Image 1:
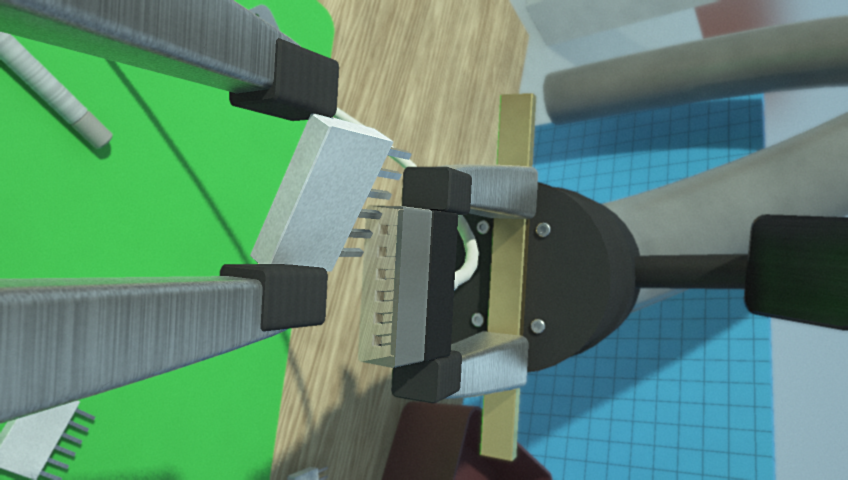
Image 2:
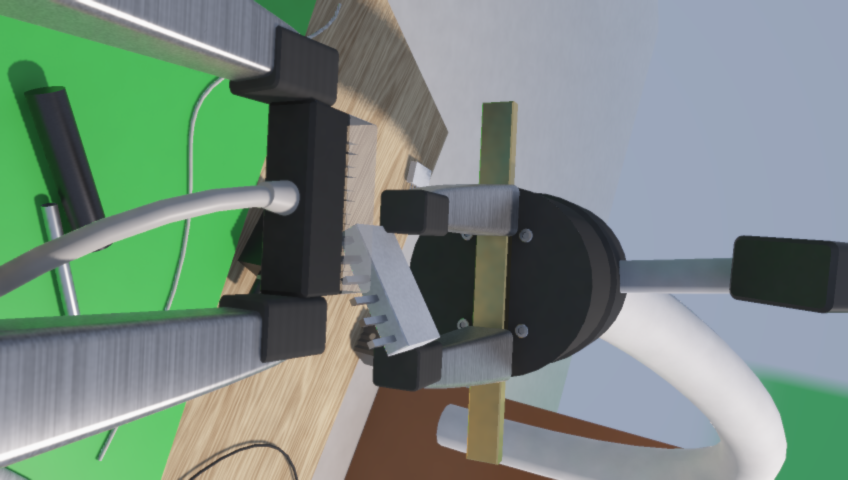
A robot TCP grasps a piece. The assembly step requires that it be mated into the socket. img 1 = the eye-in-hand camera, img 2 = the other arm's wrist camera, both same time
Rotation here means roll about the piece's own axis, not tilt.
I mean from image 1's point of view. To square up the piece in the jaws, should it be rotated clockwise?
No
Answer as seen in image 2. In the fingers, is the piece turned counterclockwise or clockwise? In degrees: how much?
Counterclockwise, 29°
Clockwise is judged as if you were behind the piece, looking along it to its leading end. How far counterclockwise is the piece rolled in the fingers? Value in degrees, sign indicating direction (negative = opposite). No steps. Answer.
-29
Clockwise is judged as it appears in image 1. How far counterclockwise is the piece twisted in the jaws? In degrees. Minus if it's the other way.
-29
